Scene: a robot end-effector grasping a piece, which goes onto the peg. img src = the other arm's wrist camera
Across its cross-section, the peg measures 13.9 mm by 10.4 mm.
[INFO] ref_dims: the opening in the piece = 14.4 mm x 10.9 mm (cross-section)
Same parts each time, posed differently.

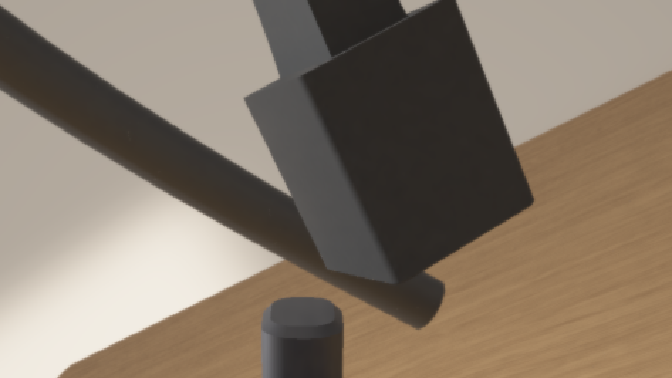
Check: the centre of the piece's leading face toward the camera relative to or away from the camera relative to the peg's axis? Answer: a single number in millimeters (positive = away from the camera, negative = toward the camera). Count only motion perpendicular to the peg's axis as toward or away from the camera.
+1.1
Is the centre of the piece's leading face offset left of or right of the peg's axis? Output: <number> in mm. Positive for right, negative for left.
+14.9
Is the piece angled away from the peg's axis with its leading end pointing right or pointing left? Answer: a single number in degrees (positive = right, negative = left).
+26
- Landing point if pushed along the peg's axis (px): (420, 310)

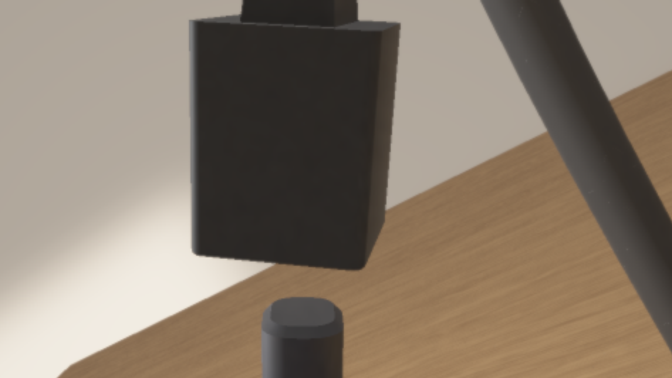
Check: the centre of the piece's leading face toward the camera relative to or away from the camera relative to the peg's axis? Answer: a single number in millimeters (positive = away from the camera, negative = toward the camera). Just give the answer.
-1.6
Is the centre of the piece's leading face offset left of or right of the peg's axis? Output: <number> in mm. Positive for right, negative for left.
-0.9
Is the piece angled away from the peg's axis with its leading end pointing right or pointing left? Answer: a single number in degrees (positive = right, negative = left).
-2
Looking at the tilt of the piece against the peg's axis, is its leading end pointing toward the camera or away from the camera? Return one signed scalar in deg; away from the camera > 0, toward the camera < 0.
+1
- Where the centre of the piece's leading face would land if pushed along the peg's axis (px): (295, 315)

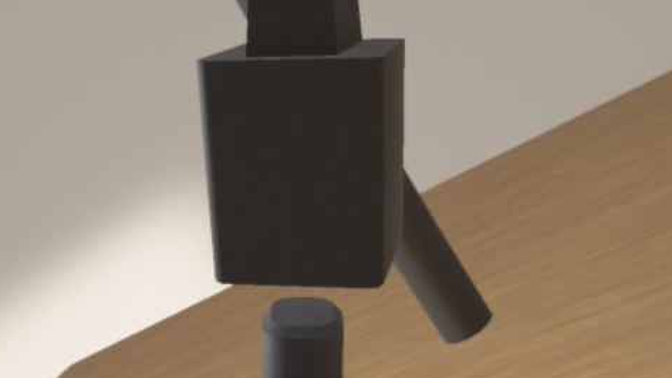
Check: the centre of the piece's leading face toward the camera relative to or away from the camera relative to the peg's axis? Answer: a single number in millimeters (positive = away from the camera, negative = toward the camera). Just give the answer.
0.0
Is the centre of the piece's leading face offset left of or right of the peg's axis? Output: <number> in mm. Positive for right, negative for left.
+1.6
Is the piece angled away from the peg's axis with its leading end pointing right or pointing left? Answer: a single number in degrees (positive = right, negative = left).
+2
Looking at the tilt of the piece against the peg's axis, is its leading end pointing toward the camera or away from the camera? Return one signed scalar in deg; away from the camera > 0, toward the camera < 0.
+2
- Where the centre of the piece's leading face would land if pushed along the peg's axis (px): (315, 310)

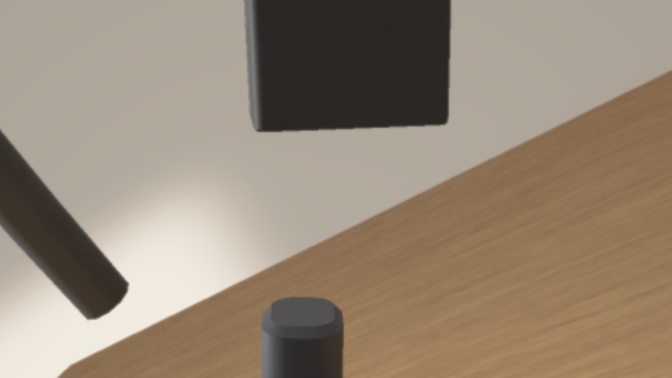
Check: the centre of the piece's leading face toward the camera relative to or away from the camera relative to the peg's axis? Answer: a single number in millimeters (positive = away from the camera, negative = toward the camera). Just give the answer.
-5.1
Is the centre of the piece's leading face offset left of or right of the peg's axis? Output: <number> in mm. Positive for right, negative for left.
+4.3
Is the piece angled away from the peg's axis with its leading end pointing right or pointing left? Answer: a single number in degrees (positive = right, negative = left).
+2
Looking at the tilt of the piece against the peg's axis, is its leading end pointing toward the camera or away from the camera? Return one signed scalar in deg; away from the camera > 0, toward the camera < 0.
-3
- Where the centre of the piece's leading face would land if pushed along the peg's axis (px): (336, 324)

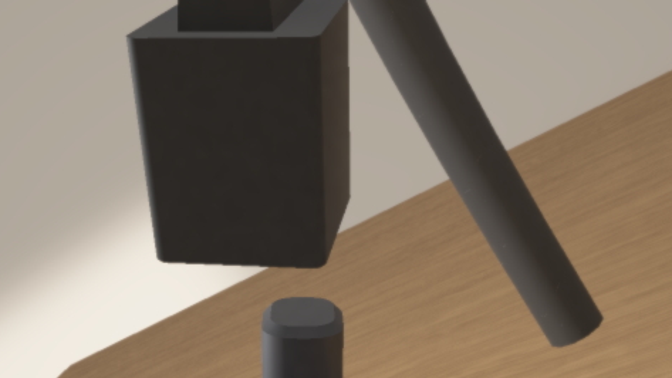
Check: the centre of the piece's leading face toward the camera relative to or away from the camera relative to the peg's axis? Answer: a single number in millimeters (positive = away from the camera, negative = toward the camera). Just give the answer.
-0.2
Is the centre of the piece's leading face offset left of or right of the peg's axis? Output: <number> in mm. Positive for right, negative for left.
-5.2
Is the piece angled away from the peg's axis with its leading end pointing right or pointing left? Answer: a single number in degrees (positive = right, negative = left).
+2
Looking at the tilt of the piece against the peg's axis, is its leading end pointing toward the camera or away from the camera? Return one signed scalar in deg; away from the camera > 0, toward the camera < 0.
+9
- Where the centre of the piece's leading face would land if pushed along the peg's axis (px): (261, 311)

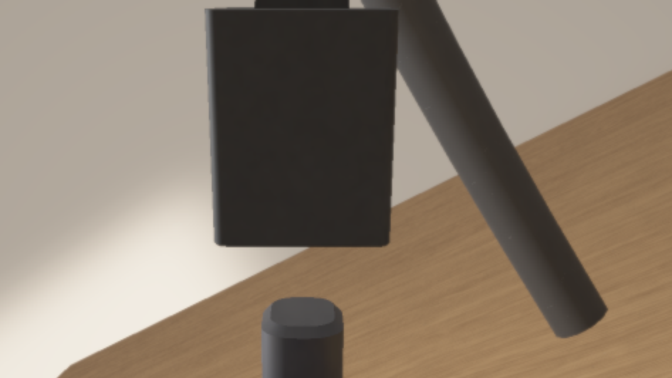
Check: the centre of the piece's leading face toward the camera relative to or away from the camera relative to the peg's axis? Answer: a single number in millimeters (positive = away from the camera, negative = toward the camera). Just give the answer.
0.0
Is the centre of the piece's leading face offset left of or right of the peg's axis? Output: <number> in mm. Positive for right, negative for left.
0.0
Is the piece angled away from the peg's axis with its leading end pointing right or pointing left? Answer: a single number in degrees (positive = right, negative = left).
0
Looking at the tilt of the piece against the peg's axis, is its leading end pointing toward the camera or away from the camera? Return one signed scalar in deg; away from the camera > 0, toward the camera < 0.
0
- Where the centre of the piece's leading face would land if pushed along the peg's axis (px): (302, 310)

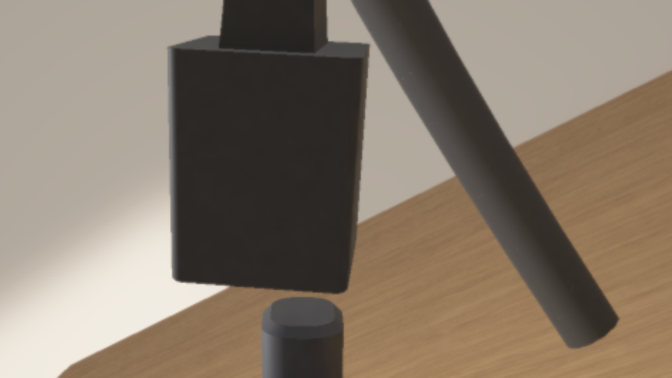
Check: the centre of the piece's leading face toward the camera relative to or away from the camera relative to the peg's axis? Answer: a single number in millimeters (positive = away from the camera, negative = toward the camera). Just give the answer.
-2.7
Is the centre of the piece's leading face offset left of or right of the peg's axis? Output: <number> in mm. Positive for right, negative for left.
-3.8
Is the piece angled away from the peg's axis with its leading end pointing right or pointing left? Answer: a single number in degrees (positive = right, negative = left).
-2
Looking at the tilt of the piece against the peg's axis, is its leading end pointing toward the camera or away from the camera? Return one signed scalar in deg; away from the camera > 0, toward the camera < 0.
+1
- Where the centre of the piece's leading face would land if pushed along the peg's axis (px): (272, 318)
